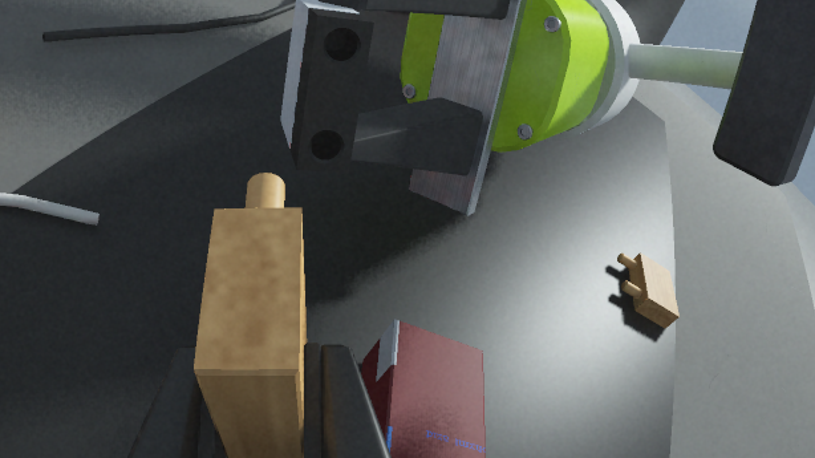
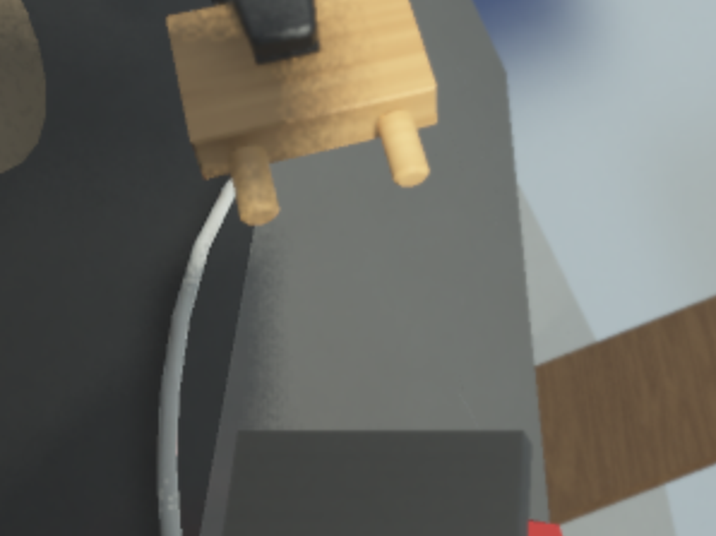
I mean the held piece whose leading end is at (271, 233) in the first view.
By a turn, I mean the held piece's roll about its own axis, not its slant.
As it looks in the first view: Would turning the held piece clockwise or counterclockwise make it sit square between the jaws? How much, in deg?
0 deg
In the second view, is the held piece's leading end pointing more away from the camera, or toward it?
toward
